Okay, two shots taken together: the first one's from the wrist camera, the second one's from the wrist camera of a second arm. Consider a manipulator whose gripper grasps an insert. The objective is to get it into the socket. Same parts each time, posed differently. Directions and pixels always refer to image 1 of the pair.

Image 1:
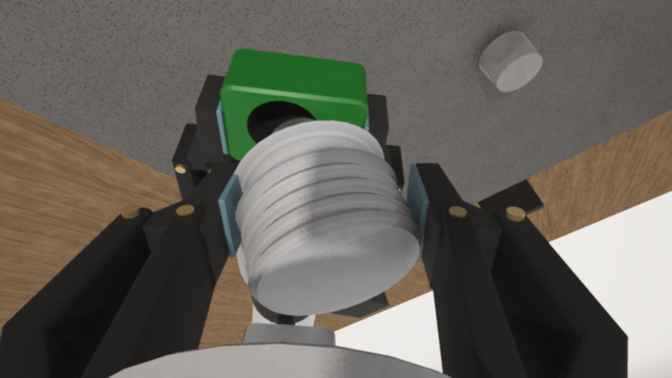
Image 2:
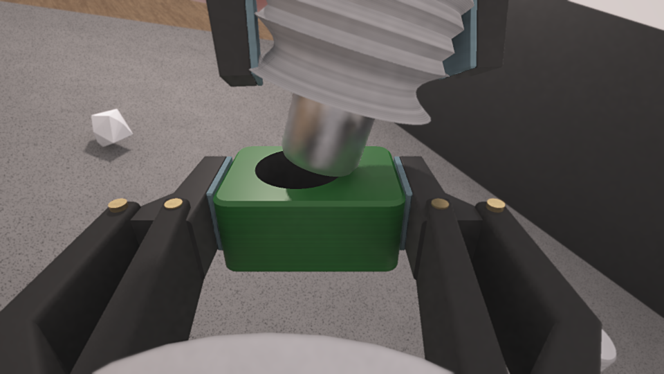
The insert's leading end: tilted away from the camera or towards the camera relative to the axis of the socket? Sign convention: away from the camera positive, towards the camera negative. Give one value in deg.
6

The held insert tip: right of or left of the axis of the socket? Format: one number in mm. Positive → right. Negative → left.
6.7

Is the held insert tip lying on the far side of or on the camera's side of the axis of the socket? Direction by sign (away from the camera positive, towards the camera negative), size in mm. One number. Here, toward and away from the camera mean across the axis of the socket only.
1.4

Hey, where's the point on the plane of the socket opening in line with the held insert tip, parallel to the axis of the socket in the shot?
(298, 134)

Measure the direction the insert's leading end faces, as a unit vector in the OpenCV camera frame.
[-0.27, -0.73, 0.63]

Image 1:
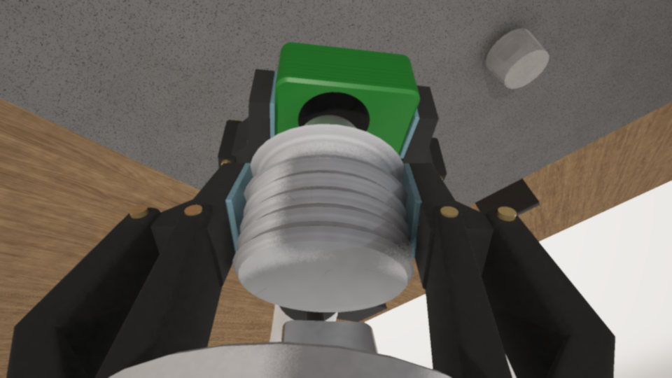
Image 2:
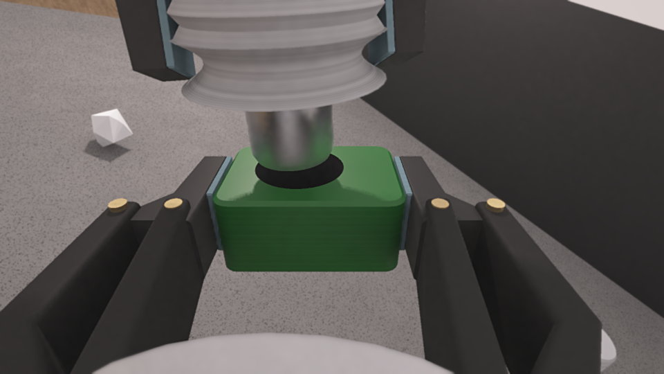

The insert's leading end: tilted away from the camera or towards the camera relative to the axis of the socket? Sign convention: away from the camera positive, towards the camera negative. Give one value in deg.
-1

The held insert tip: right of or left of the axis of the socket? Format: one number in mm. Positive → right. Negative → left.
-1.9

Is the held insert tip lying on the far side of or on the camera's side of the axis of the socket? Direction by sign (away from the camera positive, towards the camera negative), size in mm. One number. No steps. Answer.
2.9

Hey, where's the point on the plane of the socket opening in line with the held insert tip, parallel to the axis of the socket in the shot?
(329, 127)

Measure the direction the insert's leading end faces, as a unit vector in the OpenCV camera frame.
[0.02, -0.79, 0.62]

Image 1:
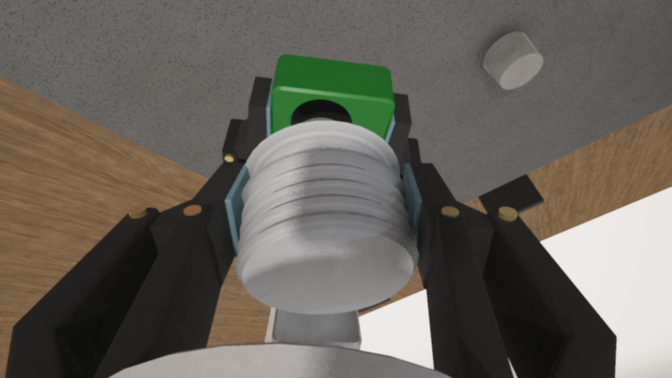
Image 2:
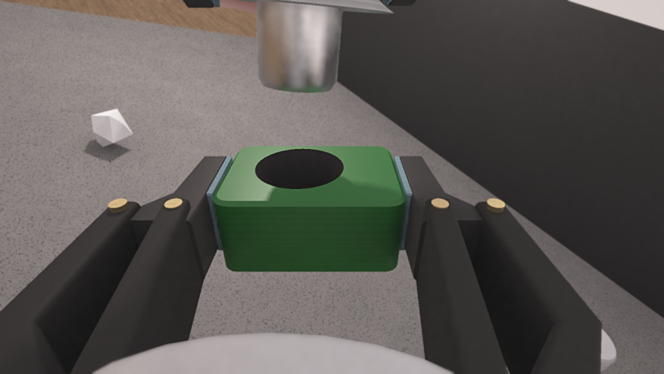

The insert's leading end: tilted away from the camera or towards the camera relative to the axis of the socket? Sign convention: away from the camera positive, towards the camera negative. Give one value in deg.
5

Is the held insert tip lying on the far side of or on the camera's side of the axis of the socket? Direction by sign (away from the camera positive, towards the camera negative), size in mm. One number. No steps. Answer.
-12.9

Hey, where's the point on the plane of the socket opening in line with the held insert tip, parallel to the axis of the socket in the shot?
(322, 103)

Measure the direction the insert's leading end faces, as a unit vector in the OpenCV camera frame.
[-0.07, -0.74, 0.67]
